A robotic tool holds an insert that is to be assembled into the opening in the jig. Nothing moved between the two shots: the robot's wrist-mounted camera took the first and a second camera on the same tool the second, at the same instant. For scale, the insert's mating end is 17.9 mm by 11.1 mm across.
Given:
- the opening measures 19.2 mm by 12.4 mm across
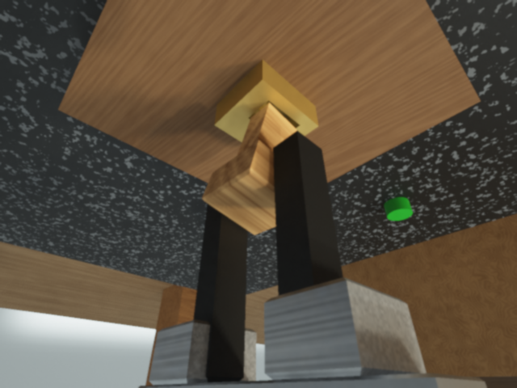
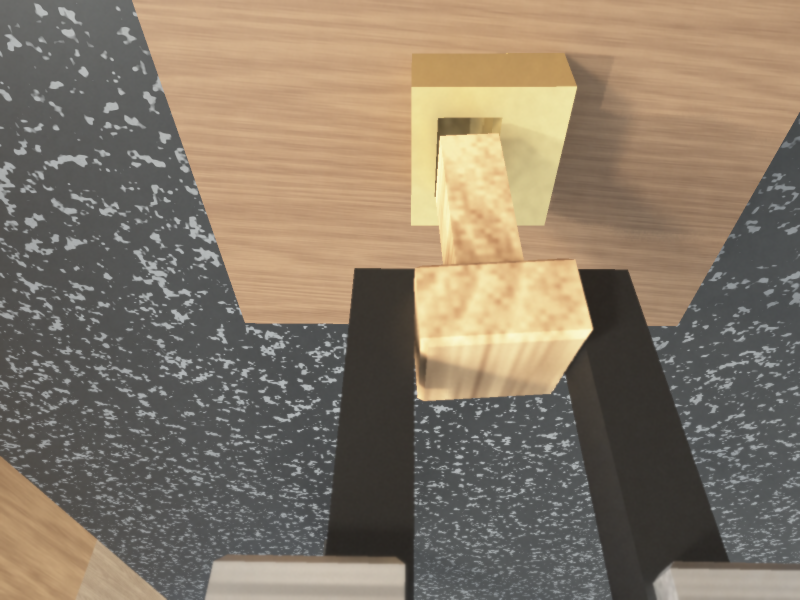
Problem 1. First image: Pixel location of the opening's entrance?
[274, 121]

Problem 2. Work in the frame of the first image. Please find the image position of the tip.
[274, 124]

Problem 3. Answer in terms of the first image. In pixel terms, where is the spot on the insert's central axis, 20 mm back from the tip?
[266, 156]

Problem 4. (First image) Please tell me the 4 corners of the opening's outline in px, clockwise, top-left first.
[248, 118], [268, 100], [300, 125], [279, 140]

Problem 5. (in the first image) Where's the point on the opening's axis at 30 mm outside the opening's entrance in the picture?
[276, 177]

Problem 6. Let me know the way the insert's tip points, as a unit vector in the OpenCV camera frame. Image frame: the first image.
[0.20, -0.75, 0.63]

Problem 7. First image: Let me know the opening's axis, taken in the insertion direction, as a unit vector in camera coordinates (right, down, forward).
[0.00, -0.82, 0.57]

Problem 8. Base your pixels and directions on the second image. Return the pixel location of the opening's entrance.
[466, 159]

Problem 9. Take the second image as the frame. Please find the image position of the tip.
[465, 167]

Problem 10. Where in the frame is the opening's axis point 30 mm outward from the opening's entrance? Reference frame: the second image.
[476, 263]

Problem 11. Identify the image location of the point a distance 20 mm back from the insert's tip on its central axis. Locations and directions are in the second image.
[477, 248]

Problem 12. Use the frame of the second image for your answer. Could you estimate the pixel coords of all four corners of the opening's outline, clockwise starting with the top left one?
[437, 117], [502, 117], [491, 197], [434, 197]

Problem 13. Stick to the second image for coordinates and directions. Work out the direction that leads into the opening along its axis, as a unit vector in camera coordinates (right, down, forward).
[0.02, -0.75, 0.66]

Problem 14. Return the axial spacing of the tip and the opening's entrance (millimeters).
2

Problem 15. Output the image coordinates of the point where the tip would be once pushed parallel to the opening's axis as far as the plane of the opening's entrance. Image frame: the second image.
[464, 160]

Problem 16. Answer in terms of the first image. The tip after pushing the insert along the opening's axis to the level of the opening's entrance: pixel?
[274, 120]

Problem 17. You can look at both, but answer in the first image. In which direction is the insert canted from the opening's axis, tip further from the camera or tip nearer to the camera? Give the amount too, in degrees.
5.8° further

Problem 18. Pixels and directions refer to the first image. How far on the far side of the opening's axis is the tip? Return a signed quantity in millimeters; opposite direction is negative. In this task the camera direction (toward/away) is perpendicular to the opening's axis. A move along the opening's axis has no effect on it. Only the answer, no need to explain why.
0

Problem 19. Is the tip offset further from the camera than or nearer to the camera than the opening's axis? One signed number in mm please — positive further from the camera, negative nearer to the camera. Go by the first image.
0

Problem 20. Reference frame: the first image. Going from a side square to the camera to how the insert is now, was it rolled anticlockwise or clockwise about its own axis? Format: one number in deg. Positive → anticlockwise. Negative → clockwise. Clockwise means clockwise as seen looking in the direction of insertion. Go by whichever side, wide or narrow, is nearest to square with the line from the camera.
-33.5

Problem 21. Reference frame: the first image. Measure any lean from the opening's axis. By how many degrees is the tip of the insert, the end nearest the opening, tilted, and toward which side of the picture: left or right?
10.9° to the right

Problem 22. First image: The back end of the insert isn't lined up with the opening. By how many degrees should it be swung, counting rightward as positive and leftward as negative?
+10.9°

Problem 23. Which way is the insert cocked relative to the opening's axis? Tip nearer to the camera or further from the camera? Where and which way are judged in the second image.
nearer

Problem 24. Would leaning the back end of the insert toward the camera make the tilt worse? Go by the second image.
No
